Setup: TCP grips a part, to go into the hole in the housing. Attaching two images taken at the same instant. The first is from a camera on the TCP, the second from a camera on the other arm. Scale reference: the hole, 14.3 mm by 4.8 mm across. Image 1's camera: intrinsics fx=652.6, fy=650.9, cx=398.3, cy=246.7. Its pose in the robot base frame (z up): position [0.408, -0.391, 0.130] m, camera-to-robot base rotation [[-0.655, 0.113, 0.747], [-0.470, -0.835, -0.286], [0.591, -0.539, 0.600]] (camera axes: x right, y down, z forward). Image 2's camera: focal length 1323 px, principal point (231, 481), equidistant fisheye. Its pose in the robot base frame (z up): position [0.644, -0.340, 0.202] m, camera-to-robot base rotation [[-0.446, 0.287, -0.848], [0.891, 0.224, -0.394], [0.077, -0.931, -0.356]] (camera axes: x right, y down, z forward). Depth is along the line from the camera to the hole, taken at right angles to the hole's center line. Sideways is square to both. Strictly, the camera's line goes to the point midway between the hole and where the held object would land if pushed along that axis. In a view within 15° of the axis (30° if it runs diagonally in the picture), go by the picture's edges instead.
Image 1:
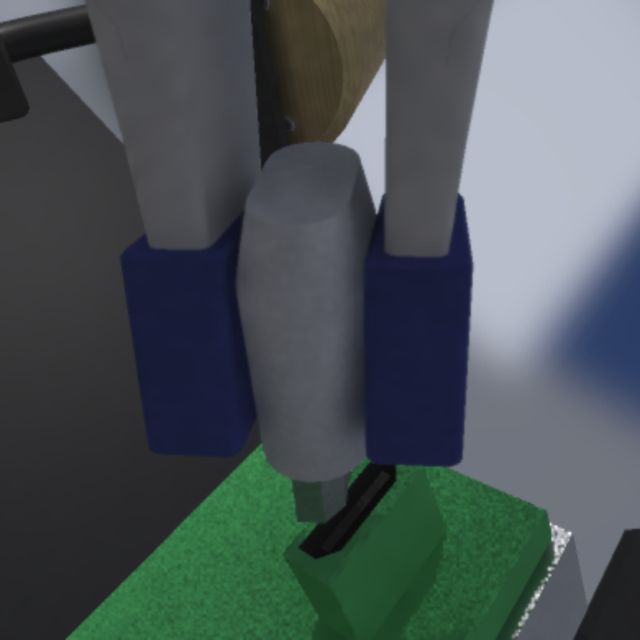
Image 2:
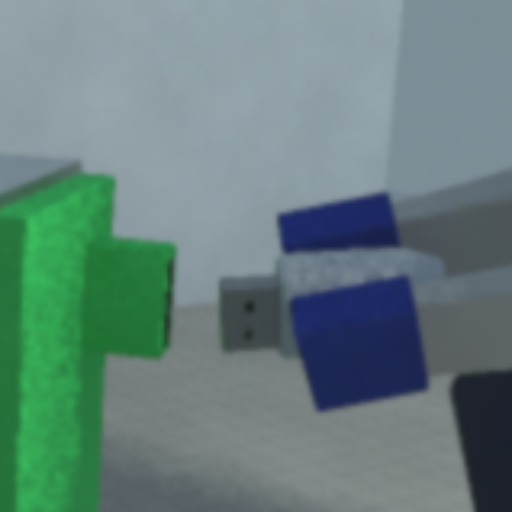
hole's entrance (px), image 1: (354, 505)
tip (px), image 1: (330, 465)
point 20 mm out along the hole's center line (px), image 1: (295, 376)
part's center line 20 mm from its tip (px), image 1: (318, 318)
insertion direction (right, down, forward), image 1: [0.26, 0.83, 0.49]
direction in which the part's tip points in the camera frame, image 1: [0.00, 0.84, 0.54]
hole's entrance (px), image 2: (169, 301)
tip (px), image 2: (219, 311)
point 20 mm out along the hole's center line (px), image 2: (298, 316)
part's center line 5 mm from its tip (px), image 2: (252, 309)
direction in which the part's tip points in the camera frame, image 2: [-1.00, 0.07, -0.04]
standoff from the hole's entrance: 7.9 mm
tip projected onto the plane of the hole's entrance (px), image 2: (169, 306)
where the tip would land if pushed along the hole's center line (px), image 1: (352, 512)
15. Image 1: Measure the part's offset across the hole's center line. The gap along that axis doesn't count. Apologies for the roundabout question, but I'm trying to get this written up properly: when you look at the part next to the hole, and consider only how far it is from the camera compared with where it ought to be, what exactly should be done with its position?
Move it farther from the camera
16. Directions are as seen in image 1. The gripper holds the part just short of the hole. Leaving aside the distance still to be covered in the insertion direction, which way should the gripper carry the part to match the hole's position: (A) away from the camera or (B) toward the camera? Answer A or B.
A
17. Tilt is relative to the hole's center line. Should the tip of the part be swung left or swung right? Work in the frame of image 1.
It should be swung right.
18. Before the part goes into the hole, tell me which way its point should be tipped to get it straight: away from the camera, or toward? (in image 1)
Toward
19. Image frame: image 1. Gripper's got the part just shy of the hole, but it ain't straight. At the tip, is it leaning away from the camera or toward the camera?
Away
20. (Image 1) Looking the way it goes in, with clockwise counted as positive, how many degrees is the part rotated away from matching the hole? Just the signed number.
-34
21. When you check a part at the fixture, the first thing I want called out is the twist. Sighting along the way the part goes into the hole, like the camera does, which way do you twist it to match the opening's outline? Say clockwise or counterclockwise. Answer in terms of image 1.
clockwise
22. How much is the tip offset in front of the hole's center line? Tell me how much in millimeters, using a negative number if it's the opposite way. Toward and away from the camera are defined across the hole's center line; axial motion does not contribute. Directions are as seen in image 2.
-0.5
